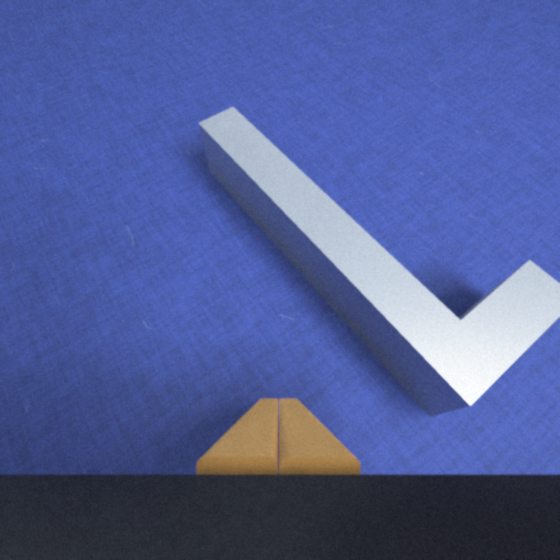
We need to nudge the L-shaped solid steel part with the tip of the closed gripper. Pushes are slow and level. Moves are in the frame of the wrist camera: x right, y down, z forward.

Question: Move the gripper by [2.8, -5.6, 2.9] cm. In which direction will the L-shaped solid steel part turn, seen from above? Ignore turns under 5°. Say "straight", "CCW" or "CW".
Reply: straight
